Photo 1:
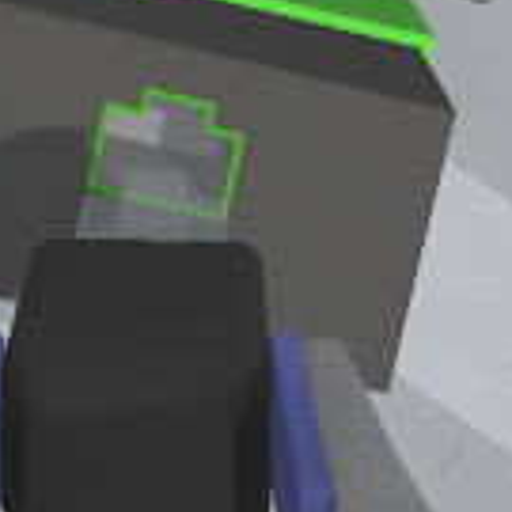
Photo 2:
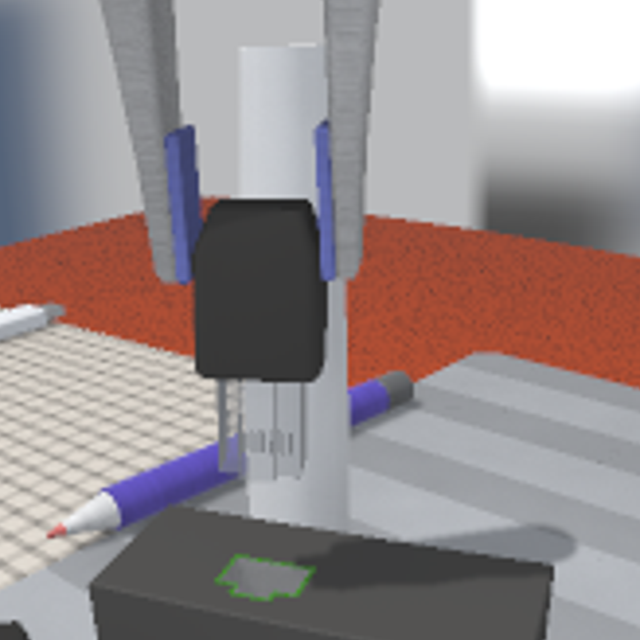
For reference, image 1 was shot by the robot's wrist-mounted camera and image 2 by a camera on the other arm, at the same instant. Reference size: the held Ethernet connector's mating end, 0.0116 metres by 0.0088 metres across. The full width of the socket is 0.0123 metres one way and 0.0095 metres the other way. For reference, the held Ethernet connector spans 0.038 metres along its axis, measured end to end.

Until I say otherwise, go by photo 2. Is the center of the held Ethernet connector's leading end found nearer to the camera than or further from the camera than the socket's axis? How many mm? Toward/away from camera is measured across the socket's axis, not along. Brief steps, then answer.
Photo 2: leading end at (263, 466), socket at (265, 575)
Photo 1: leading end at (155, 234), socket at (165, 161)
Let g be the gap along the axis, d the offset away from photo 2's camera, and s the offset to the right in photo 2
s ≈ 0.6 mm
In photo 2 it looks 15.7 mm out along the axis: 0.84 g + 0.54 d = 15.7
In photo 1 it looks 5.8 mm out along the axis: 0.32 g + 0.93 d + 0.19 s = 5.8
Solving: g = 19.0 mm, d = -0.4 mm
Answer: 0.4 mm nearer
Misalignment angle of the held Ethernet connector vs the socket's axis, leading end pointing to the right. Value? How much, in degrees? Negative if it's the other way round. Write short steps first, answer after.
Leading end at (263, 466)
30 mm back along its center line: (261, 261)
If it were straight, that would be at (254, 262)
The difference has a component of 6.8 px to the right
At about 7.55 px/mm, that's 6.8 / 7.55 = 0.9 mm
Its back end leans asin(0.9 / 30) = 2° that way, so its leading end points to the left
Answer: -2
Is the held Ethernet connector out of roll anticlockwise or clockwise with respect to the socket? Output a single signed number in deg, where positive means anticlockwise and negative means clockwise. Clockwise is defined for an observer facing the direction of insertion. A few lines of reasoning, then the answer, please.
Across its leading end, its midline runs from (224, 463) to (303, 468)
Matched to the socket, that would run from (227, 460) to (301, 472)
So it's rolled about 13° anticlockwise
Answer: 13
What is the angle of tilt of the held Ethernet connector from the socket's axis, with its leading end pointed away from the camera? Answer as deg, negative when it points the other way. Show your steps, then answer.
Leading end at (263, 466)
30 mm back along its center line: (261, 261)
If it were straight, that would be at (254, 262)
The difference has a component of 0.7 px further from the camera
At about 1.76 px/mm, that's 0.7 / 1.76 = 0.4 mm
Its back end leans asin(0.4 / 30) = 1° that way, so its leading end points nearer to the camera
Answer: -1
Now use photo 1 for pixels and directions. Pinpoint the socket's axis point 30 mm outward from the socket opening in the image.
(162, 296)
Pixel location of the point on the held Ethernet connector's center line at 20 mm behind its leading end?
(143, 350)
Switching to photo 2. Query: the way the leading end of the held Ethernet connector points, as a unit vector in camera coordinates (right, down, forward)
[-0.01, 0.91, 0.41]
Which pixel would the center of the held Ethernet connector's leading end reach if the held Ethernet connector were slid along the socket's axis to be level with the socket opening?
(269, 577)
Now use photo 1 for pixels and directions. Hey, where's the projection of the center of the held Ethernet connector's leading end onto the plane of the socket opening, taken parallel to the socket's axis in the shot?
(157, 157)
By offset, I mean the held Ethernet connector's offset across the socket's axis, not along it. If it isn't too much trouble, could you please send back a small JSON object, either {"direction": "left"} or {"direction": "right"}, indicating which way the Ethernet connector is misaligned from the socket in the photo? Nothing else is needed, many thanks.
{"direction": "left"}
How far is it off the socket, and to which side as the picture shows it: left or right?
0.7 mm to the left
